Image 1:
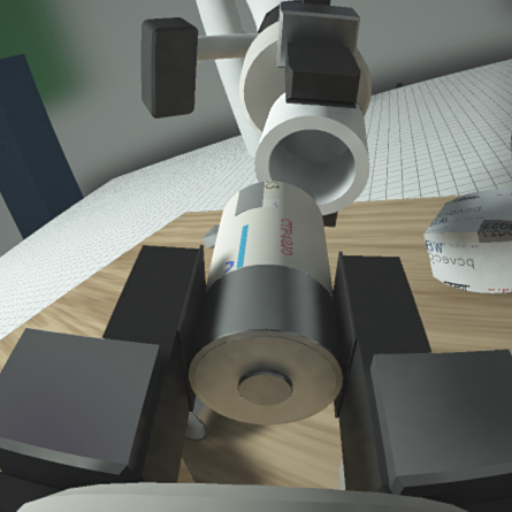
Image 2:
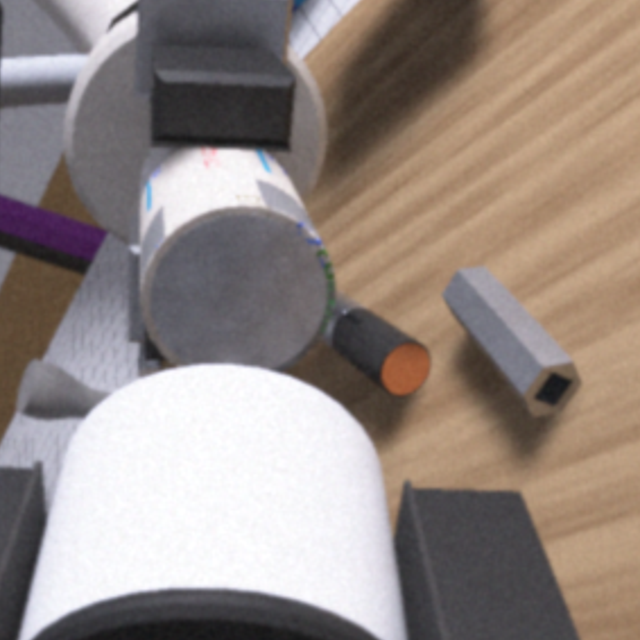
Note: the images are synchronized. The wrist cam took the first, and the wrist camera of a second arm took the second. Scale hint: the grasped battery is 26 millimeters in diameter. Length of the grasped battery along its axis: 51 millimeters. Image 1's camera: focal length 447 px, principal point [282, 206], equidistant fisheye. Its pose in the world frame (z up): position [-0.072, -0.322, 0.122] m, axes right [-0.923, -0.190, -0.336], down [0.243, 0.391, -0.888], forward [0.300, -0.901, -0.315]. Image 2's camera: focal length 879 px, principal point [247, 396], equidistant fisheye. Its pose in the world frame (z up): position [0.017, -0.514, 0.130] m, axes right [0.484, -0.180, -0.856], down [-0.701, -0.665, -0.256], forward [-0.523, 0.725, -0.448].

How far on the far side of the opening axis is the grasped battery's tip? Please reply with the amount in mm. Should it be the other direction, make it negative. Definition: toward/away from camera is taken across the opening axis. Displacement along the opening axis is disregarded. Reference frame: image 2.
-8.3
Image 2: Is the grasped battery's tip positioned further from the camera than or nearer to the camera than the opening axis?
nearer
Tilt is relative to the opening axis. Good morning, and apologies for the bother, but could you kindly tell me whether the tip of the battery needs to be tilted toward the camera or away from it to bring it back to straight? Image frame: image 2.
Away
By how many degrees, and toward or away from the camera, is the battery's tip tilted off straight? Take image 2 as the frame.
6 degrees, toward the camera.
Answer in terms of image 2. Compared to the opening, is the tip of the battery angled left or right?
Right.
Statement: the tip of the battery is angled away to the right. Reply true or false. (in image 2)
true
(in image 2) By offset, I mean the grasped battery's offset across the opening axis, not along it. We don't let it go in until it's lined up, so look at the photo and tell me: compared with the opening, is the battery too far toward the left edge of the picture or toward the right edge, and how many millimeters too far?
Toward the right edge, 1.0 mm
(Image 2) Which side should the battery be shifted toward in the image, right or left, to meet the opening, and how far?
Left, 1.0 mm
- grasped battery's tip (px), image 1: [272, 226]
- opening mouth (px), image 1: [311, 168]
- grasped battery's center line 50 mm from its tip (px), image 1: [265, 384]
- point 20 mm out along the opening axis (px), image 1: [307, 206]
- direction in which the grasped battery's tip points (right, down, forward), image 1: [0.01, -0.49, 0.87]
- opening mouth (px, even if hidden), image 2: [221, 499]
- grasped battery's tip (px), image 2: [239, 298]
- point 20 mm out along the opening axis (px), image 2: [227, 391]
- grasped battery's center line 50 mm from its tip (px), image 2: [211, 185]
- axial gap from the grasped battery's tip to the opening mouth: 29.2 mm
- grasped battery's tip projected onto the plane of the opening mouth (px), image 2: [234, 440]
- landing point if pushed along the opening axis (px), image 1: [284, 168]
